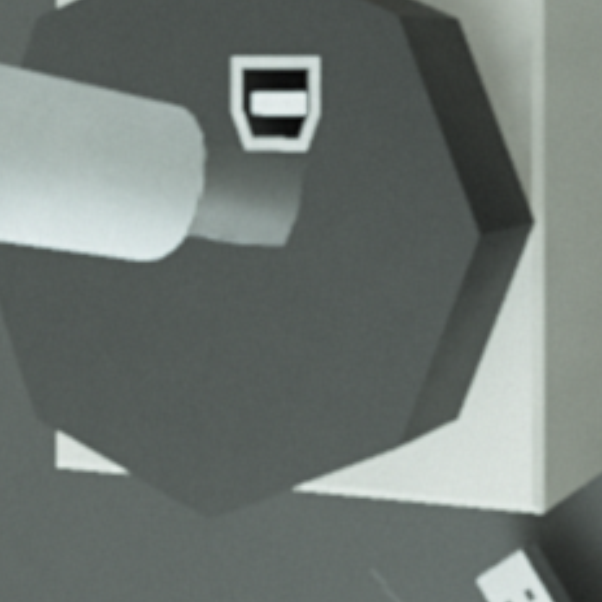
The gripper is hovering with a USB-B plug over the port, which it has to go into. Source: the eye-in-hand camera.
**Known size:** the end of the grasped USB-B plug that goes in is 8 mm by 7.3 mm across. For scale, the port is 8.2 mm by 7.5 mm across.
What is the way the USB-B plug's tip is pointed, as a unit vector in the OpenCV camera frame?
[0.58, 0.21, 0.79]

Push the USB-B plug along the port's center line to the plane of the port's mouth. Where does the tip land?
[397, 184]

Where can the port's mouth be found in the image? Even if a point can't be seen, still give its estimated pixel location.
[275, 103]

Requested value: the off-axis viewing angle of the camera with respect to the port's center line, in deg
31°

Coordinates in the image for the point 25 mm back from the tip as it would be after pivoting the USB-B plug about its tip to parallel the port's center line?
[88, 231]

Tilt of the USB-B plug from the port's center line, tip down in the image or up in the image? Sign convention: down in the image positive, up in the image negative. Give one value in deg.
14

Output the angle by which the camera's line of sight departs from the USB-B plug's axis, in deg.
49°

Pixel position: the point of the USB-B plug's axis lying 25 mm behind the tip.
[21, 156]

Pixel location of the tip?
[269, 203]

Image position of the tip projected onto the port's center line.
[133, 109]

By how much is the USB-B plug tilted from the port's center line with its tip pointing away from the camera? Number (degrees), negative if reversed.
-16

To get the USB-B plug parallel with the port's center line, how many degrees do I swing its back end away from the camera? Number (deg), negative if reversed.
-16

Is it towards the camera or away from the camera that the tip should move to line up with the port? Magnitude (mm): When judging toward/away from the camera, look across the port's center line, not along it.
away, 13.3 mm

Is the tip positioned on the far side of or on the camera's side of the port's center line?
camera's side
